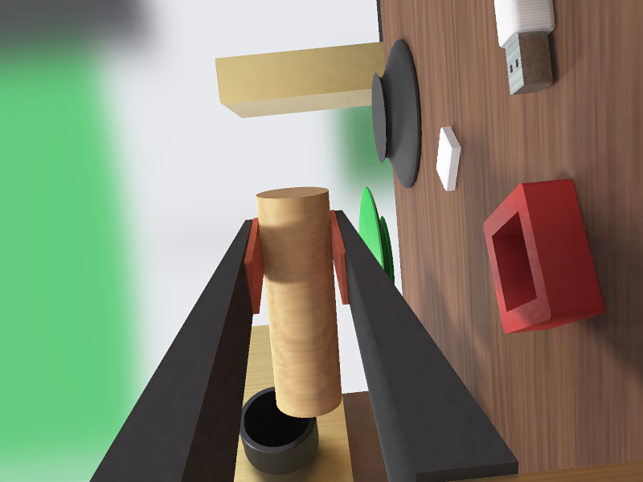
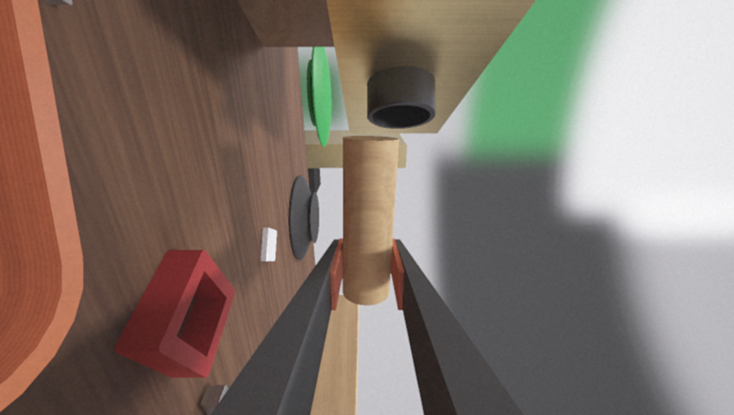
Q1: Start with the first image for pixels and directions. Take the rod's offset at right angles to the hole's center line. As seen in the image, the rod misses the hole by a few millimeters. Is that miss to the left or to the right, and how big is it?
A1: To the right, 12.1 mm
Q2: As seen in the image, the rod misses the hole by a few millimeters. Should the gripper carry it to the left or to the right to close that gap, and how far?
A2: To the left, 12.1 mm
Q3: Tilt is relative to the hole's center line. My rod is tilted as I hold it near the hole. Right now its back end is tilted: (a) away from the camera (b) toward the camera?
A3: a
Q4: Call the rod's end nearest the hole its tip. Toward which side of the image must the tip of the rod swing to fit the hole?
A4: Right
